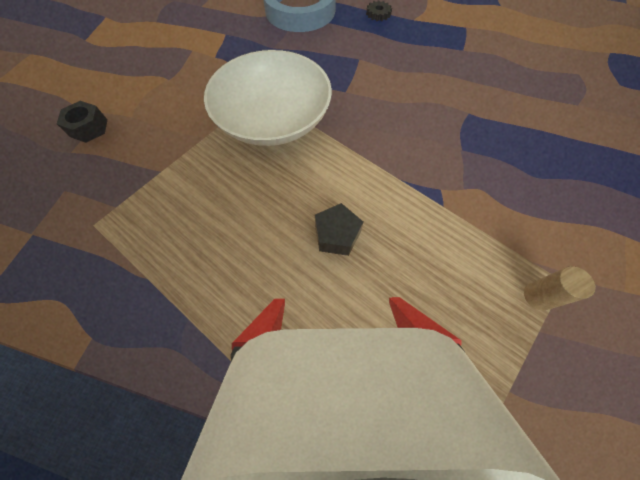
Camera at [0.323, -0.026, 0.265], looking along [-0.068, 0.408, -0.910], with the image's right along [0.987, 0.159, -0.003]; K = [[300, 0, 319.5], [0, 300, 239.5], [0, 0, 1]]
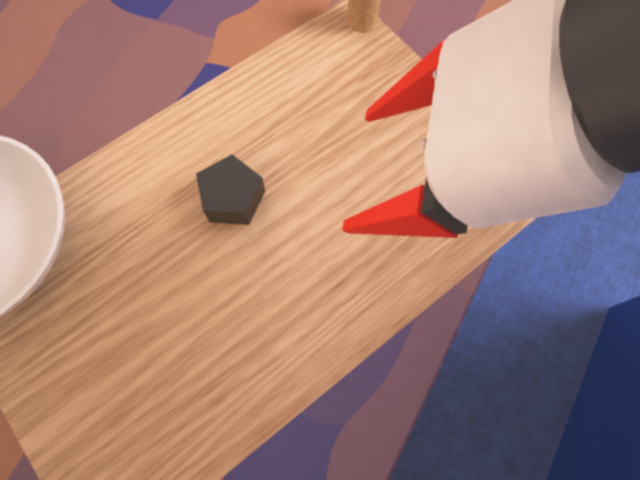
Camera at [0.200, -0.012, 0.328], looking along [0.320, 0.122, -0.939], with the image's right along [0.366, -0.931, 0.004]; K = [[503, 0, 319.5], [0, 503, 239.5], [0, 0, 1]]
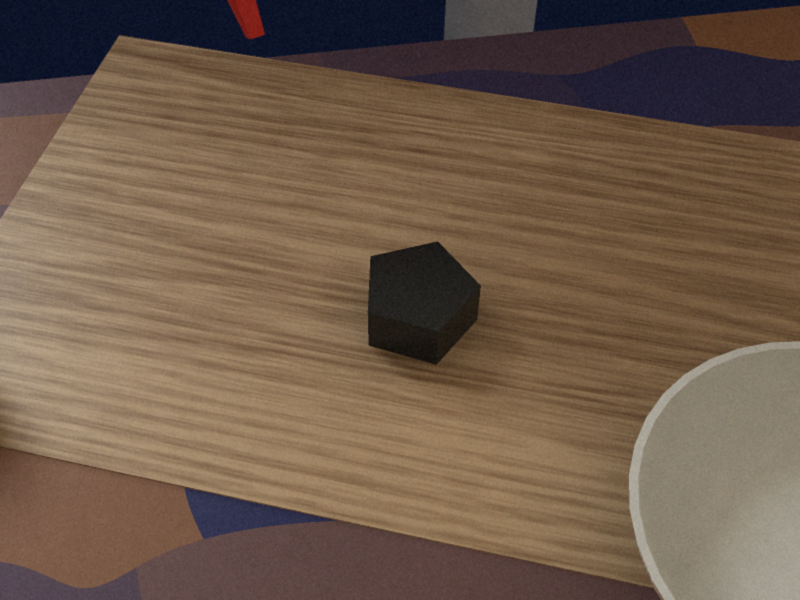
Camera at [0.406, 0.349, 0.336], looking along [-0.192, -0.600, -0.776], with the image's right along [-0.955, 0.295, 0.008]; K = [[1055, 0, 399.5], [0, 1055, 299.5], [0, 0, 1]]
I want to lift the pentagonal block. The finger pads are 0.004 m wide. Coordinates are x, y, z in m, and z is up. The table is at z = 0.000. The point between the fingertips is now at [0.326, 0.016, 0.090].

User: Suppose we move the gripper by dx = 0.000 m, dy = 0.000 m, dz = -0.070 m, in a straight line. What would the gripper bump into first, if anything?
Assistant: Nothing

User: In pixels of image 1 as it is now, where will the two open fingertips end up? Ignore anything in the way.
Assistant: [294, 321] and [370, 320]

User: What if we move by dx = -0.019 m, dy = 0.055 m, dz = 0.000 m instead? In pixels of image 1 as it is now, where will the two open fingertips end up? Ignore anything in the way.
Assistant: [274, 215] and [365, 214]

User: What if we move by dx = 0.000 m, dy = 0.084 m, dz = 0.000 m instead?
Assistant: [309, 184] and [396, 183]

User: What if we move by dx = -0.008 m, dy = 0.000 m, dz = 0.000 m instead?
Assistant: [271, 299] and [374, 297]
